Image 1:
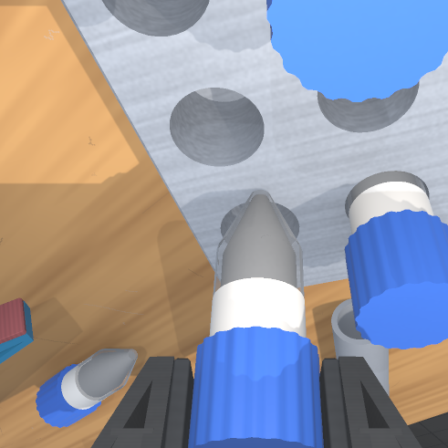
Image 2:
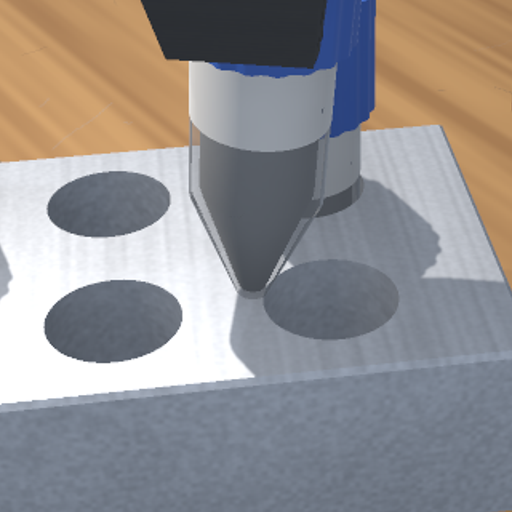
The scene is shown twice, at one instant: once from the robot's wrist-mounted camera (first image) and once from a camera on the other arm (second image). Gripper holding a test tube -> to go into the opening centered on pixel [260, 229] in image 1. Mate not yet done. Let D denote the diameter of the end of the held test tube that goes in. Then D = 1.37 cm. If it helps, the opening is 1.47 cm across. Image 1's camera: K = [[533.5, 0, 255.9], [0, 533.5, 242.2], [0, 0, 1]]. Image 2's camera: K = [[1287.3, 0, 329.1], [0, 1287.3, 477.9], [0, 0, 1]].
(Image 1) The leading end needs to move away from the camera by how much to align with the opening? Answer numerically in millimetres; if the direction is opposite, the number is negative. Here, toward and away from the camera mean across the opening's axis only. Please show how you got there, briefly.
Image 1: leading end at [260, 196], opening at [260, 229]
Image 2: leading end at [251, 289], opening at [331, 298]
Let g be the gap along the axis, d the offset away from image 1's camera, and s the offset to the right in image 1
s ≈ 0.1 mm
In image 1 it looks -5.8 mm out along the axis: 0.72 g + 0.69 d = -5.8
In image 2 it looks -8.6 mm across the axis (right is positive): 0.99 d + 0.15 s = -8.6
Solving: g = 0.3 mm, d = -8.7 mm
So: +8.7
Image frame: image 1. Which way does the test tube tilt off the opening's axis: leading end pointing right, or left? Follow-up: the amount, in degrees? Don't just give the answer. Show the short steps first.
Leading end at [260, 196]
30 mm back along its center line: [257, 357]
If it were straight, that would be at [261, 346]
The difference has a component of 4.2 px left
At about 7.27 px/mm, that's 4.2 / 7.27 = 0.6 mm
Its tail end leans asin(0.6 / 30) = 1° that way, so its leading end points right
So: 1 deg right
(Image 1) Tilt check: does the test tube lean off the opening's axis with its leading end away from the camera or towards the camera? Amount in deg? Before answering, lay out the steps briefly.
Leading end at [260, 196]
30 mm back along its center line: [257, 357]
If it were straight, that would be at [261, 346]
The difference has a component of 11.8 px away from the camera
At about 3.83 px/mm, that's 11.8 / 3.83 = 3.1 mm
Its tail end leans asin(3.1 / 30) = 6° that way, so its leading end points towards the camera
So: 6 deg towards
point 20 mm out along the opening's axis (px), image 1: [260, 319]
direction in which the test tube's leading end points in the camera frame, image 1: [0.02, -0.80, 0.60]
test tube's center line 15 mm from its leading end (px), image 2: [257, 169]
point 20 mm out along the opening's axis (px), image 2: [327, 129]
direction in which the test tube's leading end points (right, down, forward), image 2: [-0.08, 0.70, 0.71]
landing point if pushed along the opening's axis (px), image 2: [252, 292]
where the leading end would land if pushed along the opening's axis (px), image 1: [260, 195]
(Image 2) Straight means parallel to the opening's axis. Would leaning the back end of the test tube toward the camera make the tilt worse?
Yes
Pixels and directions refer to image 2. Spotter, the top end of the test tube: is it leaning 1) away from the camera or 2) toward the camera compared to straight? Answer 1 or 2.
2
